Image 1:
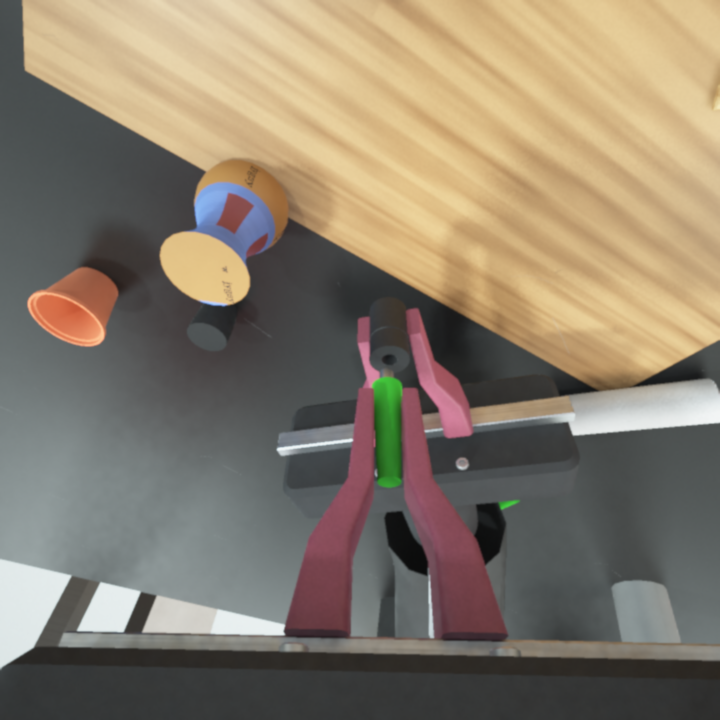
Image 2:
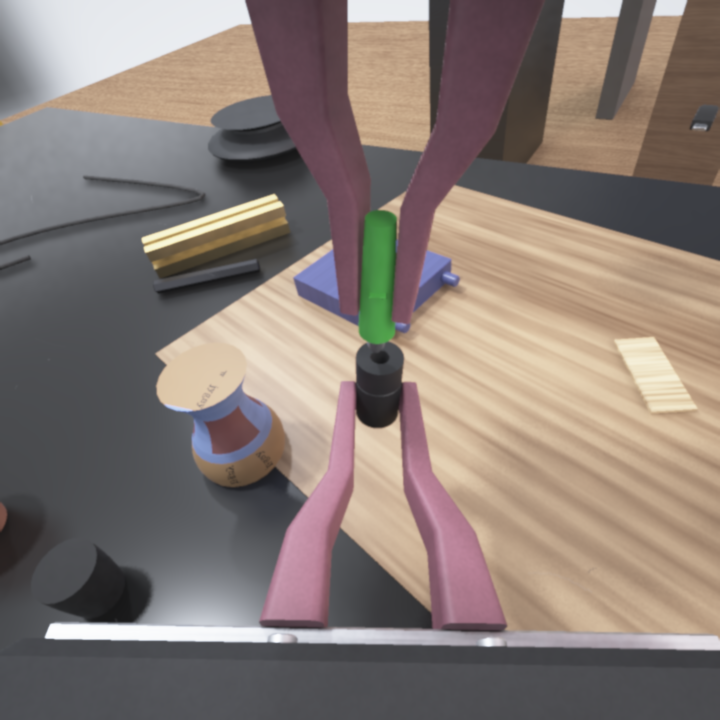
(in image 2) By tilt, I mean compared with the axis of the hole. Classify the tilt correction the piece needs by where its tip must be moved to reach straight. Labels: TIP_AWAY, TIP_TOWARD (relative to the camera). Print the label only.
TIP_TOWARD

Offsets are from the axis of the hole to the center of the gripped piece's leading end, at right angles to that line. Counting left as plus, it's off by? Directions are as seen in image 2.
1 mm

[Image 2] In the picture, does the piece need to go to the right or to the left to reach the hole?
It needs to go to the right.
